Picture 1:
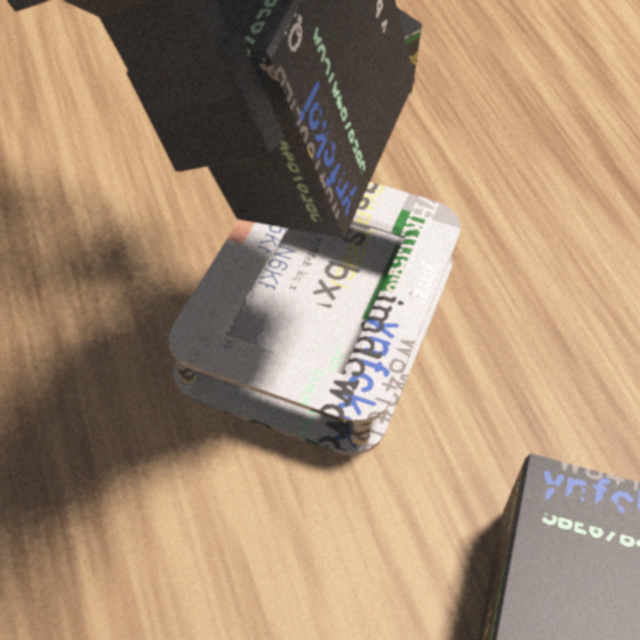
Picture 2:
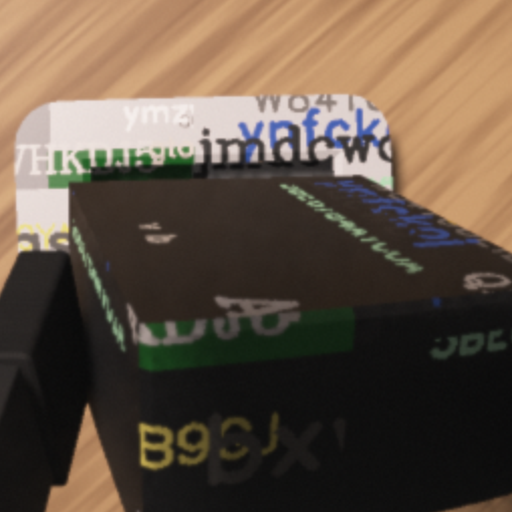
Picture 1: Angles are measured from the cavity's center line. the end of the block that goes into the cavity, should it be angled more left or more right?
left

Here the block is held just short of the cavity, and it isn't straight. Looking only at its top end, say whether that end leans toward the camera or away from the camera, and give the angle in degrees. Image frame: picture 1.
Toward the camera, 7°

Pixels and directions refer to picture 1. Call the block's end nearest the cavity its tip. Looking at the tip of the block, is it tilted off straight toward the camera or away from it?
Away

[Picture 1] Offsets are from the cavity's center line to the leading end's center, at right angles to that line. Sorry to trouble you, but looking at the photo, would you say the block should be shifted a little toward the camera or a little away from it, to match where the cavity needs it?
toward

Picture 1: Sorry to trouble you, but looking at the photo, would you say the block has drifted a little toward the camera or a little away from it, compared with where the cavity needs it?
away

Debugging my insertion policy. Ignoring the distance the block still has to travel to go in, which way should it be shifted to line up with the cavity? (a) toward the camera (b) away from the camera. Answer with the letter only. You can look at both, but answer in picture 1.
a

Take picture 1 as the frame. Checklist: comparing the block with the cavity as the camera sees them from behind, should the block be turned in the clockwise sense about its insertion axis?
No

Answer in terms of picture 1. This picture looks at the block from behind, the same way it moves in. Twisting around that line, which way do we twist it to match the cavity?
Counterclockwise.
